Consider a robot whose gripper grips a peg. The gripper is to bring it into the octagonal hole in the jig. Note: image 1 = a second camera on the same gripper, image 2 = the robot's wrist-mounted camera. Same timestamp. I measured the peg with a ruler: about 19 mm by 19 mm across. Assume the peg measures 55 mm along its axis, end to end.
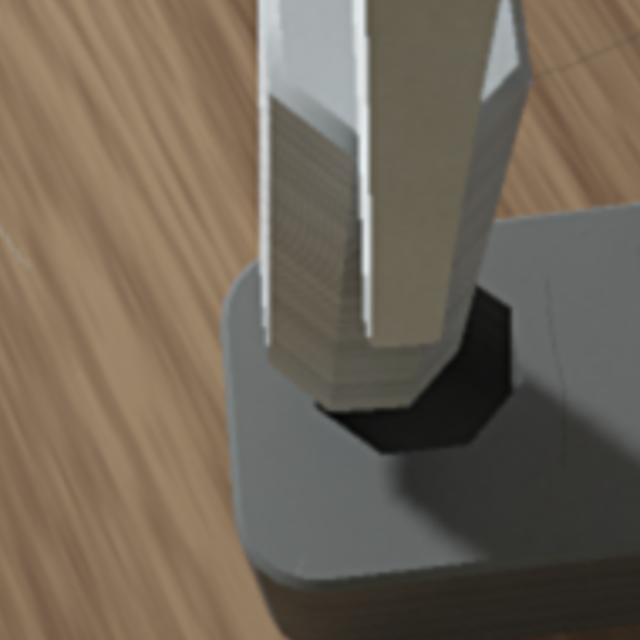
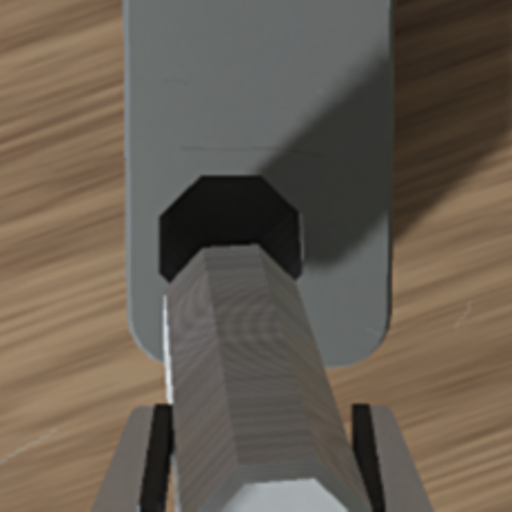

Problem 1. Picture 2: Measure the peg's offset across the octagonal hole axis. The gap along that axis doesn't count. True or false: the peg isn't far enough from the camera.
False
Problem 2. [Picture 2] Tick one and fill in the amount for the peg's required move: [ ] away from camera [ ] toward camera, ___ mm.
Toward camera, 5.1 mm
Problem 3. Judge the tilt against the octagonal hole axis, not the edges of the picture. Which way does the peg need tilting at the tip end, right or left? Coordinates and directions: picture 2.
Right
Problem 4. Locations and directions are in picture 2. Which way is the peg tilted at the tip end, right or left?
Left
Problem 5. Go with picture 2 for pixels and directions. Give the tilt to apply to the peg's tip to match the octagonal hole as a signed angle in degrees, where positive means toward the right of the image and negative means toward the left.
+6°
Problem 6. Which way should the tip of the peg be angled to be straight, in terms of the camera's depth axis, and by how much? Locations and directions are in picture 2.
Toward the camera, 7°
